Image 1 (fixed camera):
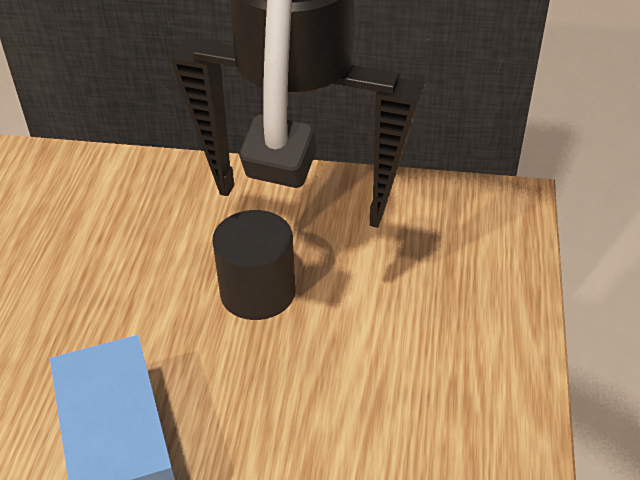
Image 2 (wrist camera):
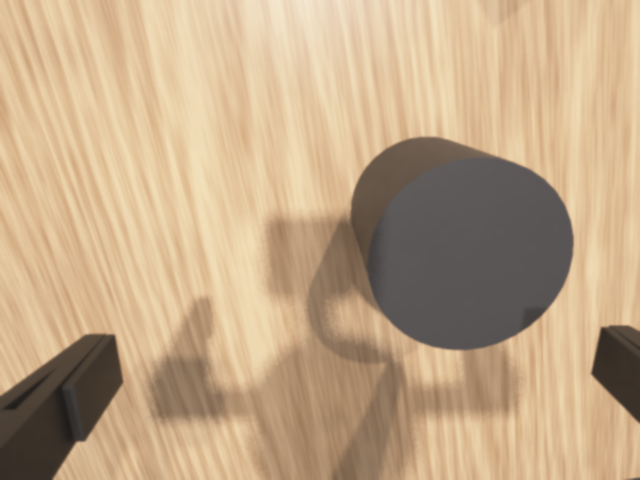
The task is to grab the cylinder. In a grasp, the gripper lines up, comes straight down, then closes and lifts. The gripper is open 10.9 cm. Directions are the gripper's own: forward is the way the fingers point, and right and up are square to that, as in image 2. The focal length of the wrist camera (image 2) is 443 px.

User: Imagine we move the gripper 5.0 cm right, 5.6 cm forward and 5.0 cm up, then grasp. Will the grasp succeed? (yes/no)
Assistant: no
